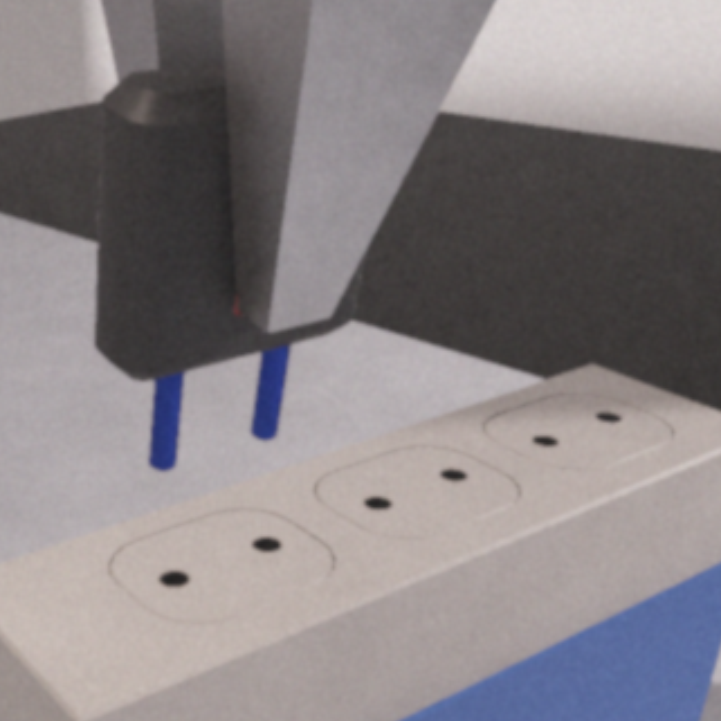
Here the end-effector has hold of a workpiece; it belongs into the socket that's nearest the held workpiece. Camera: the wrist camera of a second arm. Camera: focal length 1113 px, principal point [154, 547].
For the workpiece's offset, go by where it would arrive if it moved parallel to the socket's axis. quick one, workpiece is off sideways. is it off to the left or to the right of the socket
to the left
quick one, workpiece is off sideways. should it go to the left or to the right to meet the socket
to the right
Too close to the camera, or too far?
Too close.
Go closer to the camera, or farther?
Farther.
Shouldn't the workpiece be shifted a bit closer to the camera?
No
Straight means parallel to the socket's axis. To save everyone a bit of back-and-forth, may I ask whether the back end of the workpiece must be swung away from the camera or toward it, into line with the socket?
Away
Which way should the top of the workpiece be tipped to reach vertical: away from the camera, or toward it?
away
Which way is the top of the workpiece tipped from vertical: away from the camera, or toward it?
toward
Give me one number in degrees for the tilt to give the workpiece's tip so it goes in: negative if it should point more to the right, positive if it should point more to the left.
-6°
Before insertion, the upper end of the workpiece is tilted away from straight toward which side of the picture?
Right
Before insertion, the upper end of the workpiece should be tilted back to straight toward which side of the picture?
Left
